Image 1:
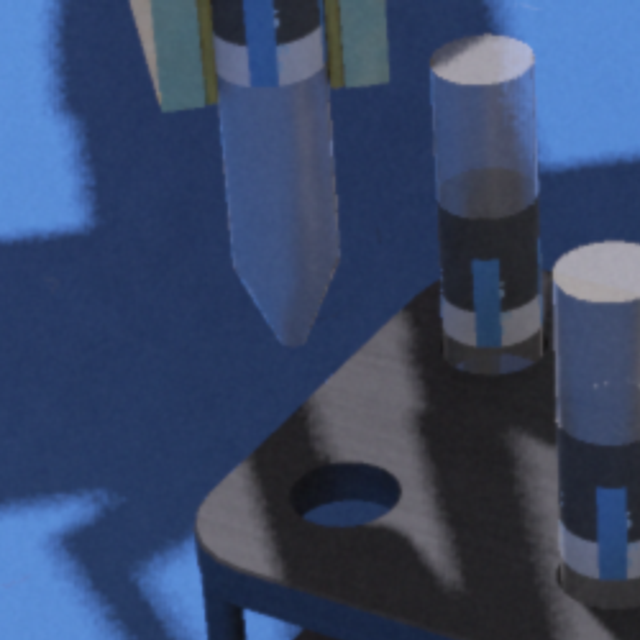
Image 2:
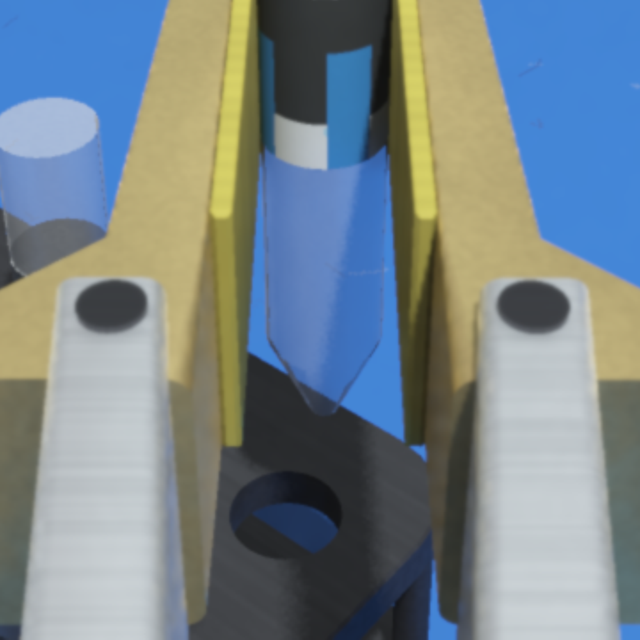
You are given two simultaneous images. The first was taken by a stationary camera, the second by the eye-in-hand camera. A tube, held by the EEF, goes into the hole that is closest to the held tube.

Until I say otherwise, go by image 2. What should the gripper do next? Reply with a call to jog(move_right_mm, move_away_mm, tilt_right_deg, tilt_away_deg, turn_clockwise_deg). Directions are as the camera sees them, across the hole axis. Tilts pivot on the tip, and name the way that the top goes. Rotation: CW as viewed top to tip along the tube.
jog(-4.7, 3.0, 0, 0, 0)
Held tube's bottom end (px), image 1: (292, 339)
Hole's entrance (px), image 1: (345, 493)
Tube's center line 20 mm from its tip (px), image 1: (281, 196)
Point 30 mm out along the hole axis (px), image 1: (330, 288)
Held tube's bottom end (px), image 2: (324, 405)
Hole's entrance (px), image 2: (285, 514)
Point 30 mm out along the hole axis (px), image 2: (282, 333)
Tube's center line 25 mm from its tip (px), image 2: (324, 234)
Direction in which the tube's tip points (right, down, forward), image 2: [-0.01, 0.83, 0.56]
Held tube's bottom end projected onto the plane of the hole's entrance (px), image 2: (323, 532)
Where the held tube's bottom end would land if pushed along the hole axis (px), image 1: (304, 485)
